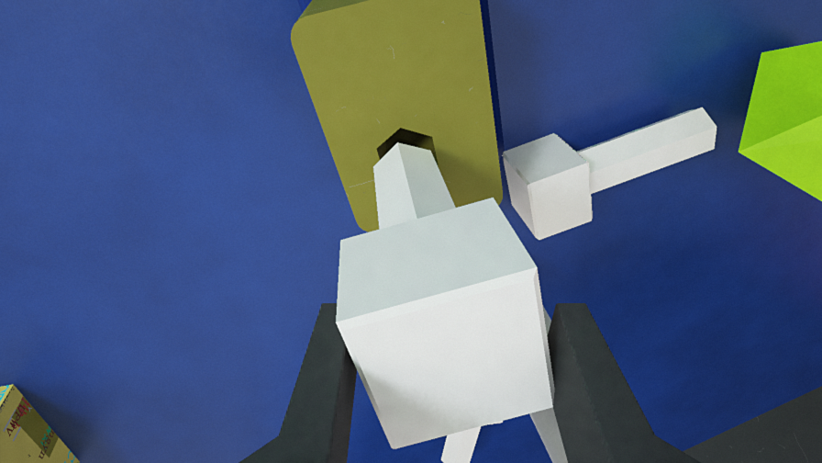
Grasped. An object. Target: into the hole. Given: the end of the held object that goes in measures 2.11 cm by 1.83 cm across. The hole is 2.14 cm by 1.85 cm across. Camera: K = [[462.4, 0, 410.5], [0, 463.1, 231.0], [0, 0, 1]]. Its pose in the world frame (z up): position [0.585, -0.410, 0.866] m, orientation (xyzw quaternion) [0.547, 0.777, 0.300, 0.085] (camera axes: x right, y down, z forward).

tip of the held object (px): [406, 174]
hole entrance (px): [407, 157]
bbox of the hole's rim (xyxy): [377, 128, 437, 183]
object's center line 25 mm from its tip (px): [415, 208]
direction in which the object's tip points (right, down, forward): [-0.10, -0.48, 0.87]
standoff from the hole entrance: 9.9 mm
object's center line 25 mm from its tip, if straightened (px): [407, 220]
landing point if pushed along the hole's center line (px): [406, 158]
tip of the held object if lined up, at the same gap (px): [408, 172]
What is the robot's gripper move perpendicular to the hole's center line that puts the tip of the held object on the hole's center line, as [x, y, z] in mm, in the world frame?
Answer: [-0.9, 0.3, 0.1]
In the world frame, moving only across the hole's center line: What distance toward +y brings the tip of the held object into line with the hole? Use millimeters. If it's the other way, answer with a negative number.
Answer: 0.3
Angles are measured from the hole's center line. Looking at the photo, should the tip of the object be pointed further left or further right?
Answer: It should be pointed further right.
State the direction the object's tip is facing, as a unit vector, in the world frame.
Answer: [0.06, 0.13, -0.99]
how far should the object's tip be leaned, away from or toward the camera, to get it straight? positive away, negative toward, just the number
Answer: -8°
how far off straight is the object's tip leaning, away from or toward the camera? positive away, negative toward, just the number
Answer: +8°
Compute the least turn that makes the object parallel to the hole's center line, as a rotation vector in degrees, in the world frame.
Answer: [1, 10, 1]
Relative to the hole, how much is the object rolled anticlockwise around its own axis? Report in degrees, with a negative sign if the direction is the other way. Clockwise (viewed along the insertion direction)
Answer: 1
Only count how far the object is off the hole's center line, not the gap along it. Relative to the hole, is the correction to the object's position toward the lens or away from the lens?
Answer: Toward the lens
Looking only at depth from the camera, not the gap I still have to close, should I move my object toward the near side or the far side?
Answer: Toward the near side.
